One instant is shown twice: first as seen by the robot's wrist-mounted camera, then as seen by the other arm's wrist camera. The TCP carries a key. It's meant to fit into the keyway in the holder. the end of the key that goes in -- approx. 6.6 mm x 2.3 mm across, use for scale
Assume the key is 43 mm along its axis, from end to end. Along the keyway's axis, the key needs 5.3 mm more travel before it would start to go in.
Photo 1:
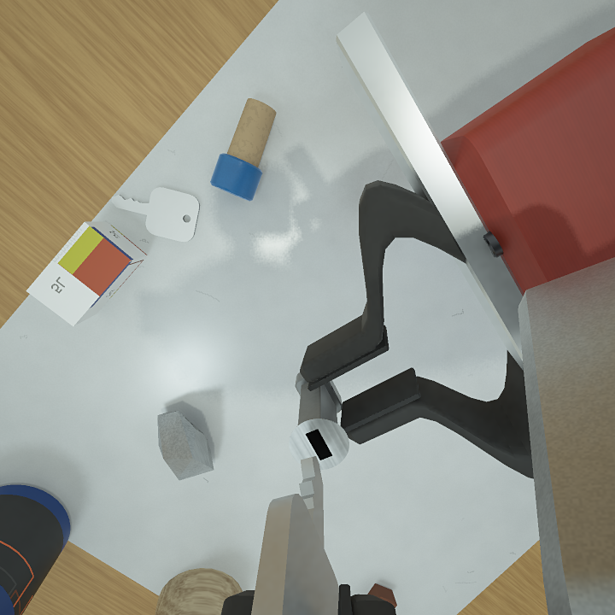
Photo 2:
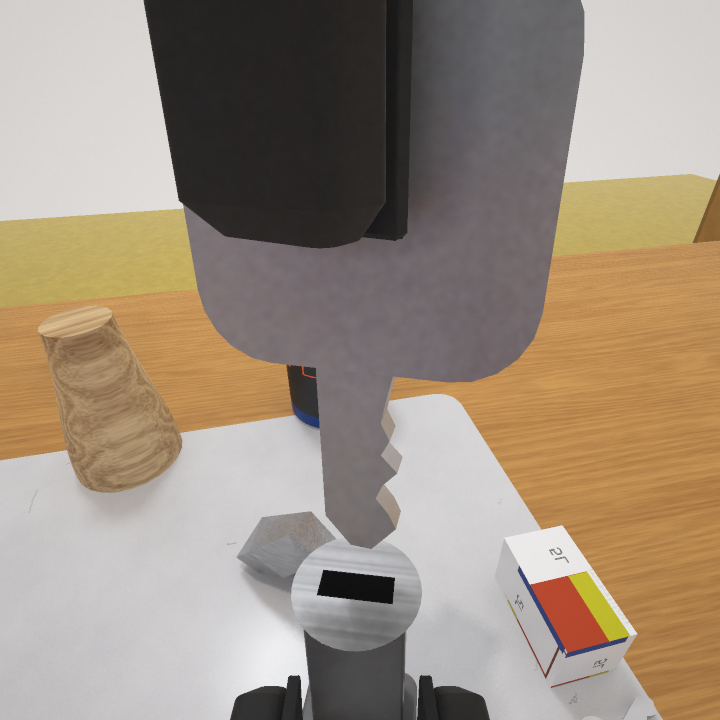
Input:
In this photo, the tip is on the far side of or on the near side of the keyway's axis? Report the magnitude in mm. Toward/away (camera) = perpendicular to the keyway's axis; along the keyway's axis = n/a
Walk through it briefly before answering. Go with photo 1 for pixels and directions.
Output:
Photo 1: tip at (312, 461), keyway at (319, 444)
Photo 2: tip at (364, 537), keyway at (356, 586)
Let g be the gap along the axis, d the offset away from photo 1's camera, and s the offset to the right in photo 1
s ≈ -1.4 mm
In photo 1 it looks 3.1 mm out along the axis: 0.6 g + 0.8 d + 0.01 s = 3.1
In photo 2 it looks 0.9 mm across the axis (right is positive): -0.8 d - 0.59 s = 0.9
Solving: g = 5.3 mm, d = -0.1 mm
=> Near side, 0.1 mm
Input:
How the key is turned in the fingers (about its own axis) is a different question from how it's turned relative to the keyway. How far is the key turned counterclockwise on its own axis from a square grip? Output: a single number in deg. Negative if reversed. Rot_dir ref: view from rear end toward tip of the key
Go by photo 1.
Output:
19
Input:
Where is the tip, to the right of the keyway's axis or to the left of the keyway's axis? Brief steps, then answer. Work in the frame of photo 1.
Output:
Tip at (312, 461), keyway at (319, 444)
Gap along the axis ≈ 5.3 mm
Pushed straight in, it lands at (312, 444)
Its miss has a component of 6.6 px left
Scale that way ≈ 4.79 px/mm
Offset = 6.6 / 4.79 = 1.4 mm
=> Left
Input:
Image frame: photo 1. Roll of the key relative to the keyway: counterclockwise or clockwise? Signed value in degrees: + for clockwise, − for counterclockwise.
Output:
8
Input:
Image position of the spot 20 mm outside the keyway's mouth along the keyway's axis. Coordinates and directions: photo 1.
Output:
(319, 524)
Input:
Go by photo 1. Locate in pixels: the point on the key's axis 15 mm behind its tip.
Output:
(310, 525)
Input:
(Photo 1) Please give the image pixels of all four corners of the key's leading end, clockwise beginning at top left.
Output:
(304, 458), (316, 455), (319, 464), (308, 466)
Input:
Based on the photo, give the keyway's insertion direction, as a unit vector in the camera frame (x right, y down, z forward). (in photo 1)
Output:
[0.03, -0.30, 0.95]
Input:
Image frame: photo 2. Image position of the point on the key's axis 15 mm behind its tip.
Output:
(361, 399)
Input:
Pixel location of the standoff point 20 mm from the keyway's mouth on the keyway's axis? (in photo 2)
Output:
(351, 409)
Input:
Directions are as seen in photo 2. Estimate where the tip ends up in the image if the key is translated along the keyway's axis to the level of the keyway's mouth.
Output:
(365, 576)
